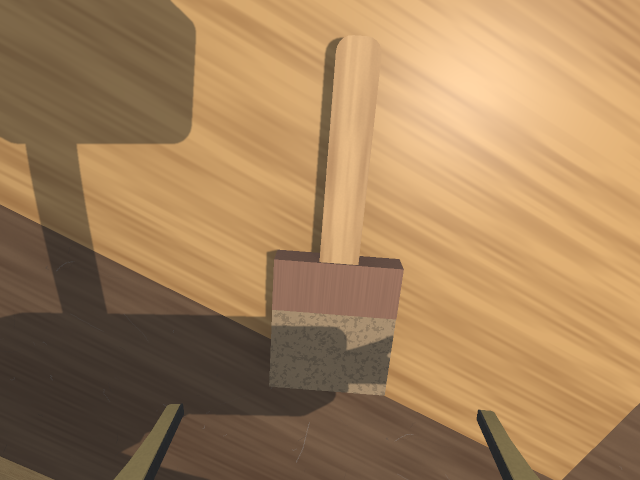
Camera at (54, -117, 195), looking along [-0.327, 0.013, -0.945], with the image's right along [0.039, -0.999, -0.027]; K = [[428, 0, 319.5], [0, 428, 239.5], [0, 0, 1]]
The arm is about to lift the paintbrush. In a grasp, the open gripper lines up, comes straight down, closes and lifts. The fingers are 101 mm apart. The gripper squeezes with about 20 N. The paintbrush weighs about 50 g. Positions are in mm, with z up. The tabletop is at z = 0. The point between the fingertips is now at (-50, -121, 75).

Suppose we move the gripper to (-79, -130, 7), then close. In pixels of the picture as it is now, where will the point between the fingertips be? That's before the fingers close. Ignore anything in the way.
(346, 365)

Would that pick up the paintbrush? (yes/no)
yes

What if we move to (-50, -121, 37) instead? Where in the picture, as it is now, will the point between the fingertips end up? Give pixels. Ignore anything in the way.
(329, 348)

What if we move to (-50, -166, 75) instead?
(460, 418)
